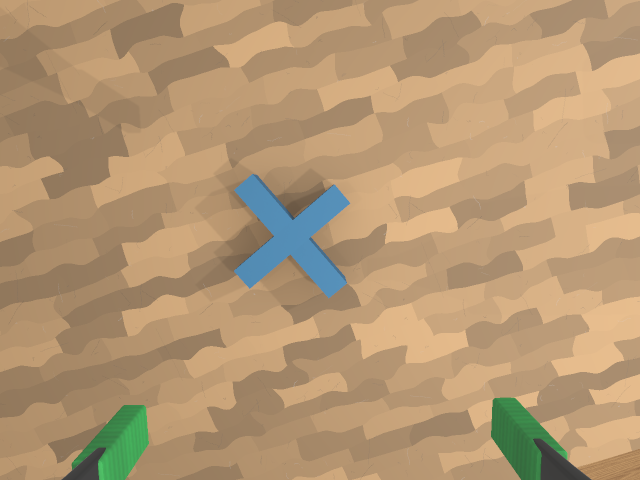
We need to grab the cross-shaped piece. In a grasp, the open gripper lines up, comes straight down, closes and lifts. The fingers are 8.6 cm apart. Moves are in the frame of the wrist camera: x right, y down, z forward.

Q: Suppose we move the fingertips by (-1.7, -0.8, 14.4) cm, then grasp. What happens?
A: A finger catches its edge, and pushes it aside.

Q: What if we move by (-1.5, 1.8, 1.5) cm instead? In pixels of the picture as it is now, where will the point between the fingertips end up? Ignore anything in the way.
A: (268, 459)

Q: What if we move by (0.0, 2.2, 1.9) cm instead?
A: (320, 464)

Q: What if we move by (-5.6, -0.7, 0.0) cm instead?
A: (95, 394)

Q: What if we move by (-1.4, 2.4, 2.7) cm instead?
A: (277, 456)

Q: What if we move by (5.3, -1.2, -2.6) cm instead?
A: (605, 417)

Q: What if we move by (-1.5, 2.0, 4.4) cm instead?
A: (278, 420)

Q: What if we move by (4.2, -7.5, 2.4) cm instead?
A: (456, 146)

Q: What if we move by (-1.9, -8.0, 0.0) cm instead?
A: (244, 103)
